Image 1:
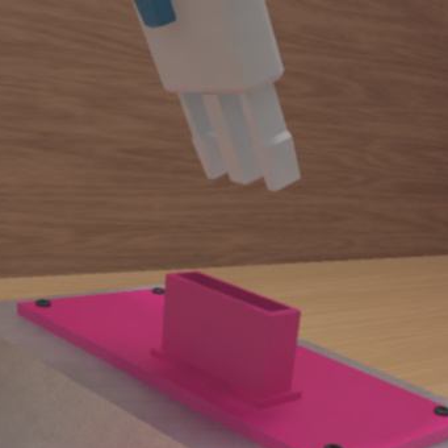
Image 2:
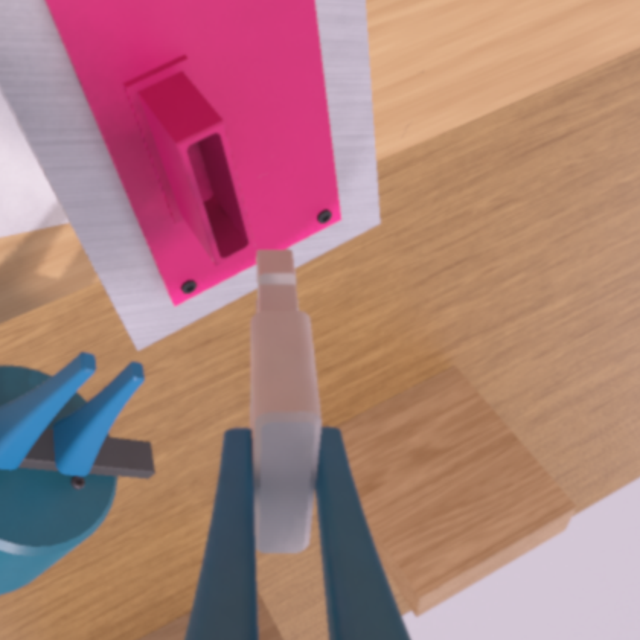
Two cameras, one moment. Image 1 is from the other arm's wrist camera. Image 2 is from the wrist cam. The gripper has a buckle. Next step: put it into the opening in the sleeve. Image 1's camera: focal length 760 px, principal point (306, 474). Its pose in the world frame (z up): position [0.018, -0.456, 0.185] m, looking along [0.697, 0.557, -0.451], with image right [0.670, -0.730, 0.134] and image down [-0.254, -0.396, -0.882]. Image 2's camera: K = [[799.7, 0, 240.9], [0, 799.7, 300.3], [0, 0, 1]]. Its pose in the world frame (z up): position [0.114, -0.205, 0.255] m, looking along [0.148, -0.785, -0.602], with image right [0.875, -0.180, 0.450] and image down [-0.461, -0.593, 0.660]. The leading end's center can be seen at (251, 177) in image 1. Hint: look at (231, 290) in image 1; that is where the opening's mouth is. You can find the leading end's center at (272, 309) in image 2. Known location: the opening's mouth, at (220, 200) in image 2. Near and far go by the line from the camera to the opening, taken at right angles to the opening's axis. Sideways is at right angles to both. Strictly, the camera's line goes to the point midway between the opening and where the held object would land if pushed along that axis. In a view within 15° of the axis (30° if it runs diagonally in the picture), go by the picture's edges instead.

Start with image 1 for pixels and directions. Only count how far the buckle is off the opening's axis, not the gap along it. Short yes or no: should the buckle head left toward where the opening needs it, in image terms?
Yes
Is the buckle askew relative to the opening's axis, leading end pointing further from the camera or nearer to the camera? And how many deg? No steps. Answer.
further, 10°
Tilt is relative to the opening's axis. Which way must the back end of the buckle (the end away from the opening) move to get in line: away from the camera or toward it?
Away from the camera
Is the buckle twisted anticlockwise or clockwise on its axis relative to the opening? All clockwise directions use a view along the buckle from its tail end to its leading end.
clockwise
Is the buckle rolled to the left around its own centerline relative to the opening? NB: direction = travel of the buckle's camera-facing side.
yes
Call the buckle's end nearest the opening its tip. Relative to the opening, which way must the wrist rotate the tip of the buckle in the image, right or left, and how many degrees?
Left, 24 degrees
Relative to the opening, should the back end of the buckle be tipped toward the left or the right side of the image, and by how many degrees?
Toward the right side, 24 degrees
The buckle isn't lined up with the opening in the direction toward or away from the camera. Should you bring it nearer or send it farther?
Farther
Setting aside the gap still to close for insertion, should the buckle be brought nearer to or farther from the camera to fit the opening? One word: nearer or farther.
farther
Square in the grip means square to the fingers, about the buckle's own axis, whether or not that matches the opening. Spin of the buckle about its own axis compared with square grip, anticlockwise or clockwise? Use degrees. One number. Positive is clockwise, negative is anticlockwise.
0
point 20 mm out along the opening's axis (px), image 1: (238, 204)
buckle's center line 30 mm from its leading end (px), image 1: (201, 25)
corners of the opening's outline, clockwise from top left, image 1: (173, 274), (196, 271), (292, 308), (270, 312)
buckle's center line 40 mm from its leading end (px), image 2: (283, 484)
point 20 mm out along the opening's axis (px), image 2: (265, 260)
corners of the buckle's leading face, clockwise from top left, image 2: (256, 249), (293, 249), (287, 362), (255, 363)
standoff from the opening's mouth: 26.7 mm
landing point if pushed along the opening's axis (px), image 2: (213, 227)
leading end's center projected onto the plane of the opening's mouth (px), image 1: (239, 298)
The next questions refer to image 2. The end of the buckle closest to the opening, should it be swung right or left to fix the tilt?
It should be swung left.
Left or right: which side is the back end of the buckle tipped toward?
Left
